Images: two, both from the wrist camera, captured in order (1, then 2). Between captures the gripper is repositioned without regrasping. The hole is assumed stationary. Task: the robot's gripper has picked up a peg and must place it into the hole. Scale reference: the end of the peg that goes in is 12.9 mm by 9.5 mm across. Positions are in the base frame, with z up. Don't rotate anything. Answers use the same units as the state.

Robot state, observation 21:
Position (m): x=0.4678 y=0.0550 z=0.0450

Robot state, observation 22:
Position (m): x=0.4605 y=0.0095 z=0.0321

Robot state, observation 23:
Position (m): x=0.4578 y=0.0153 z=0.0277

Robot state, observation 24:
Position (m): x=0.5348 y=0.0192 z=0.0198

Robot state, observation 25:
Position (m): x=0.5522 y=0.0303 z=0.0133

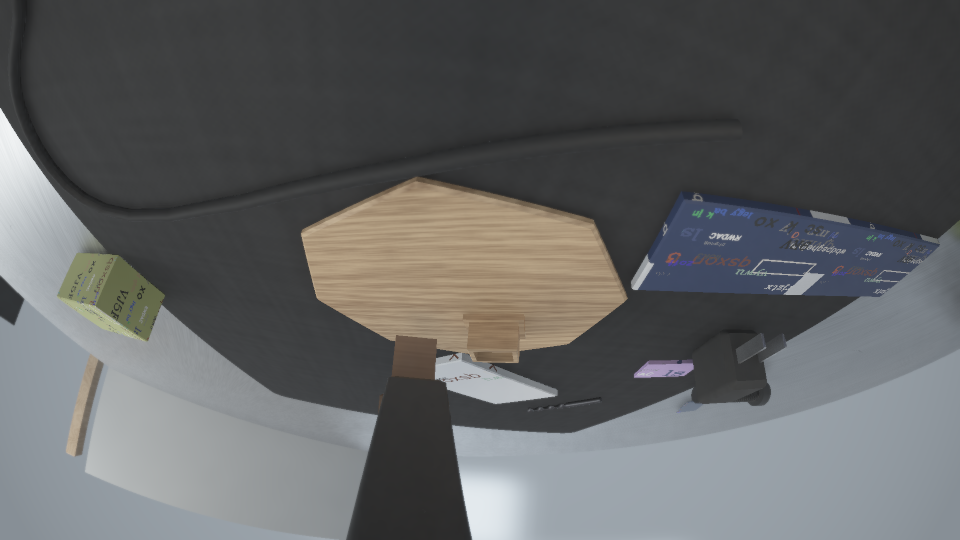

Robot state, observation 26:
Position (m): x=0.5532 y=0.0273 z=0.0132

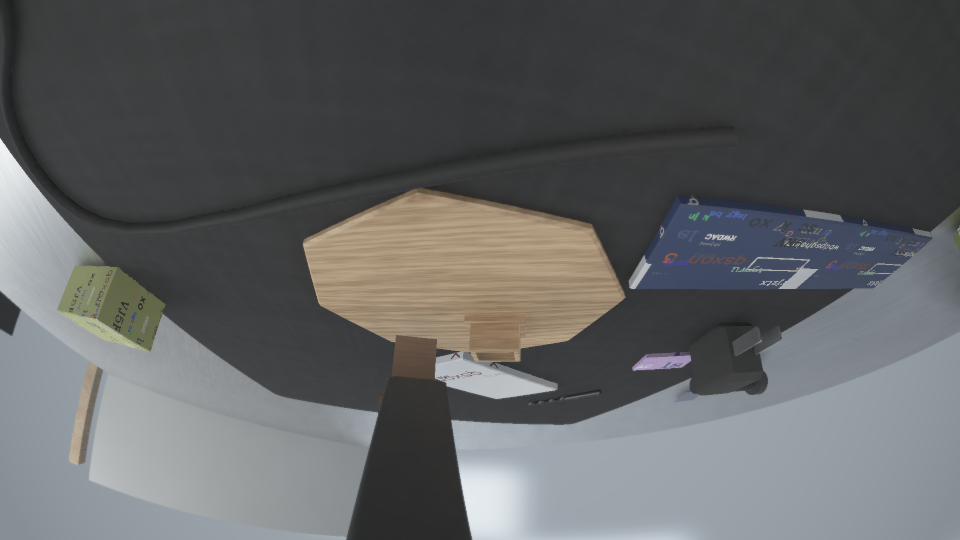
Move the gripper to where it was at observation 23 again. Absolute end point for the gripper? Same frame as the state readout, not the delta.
x=0.4578 y=0.0153 z=0.0277
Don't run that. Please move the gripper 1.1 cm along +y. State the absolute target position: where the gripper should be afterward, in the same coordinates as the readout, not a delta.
x=0.5532 y=0.0383 z=0.0132
